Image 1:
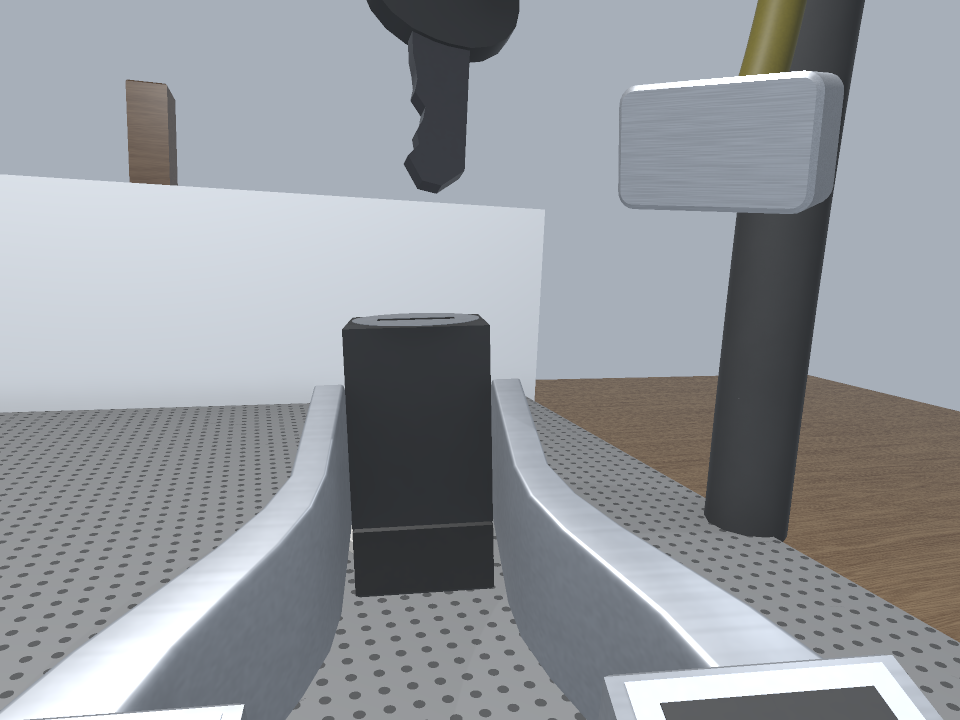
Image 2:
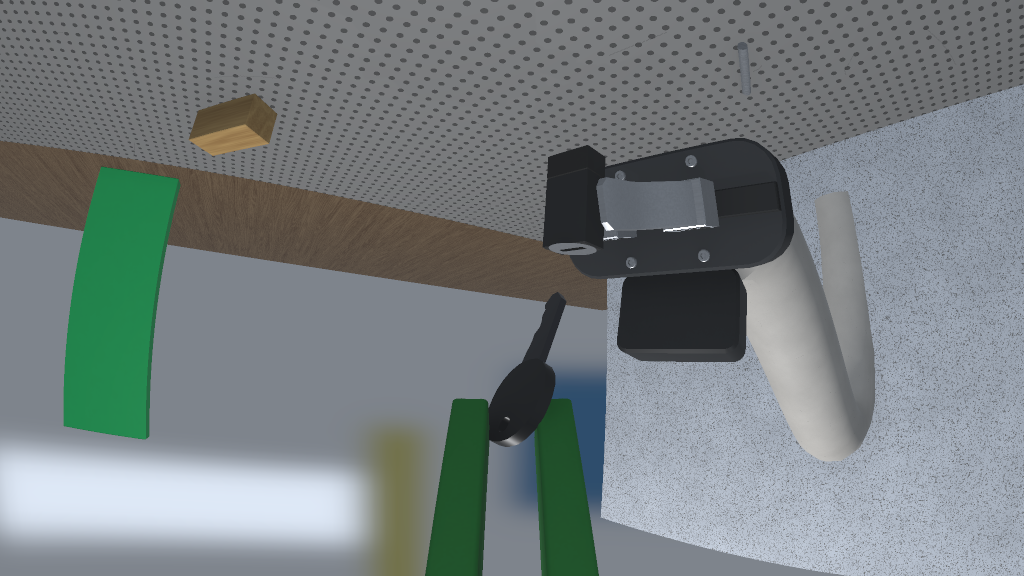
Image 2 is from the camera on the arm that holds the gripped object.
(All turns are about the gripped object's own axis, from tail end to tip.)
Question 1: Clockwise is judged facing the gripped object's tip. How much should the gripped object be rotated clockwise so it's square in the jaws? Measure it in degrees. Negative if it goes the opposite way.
+35

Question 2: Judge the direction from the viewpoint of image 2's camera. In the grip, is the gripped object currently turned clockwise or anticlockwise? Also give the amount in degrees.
Clockwise, 35°

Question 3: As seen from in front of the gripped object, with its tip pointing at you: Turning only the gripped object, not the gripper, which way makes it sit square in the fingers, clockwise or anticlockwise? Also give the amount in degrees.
Clockwise, 35°

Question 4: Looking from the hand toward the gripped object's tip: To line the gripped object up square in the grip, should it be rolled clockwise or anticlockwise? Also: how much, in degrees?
Anticlockwise, 35°
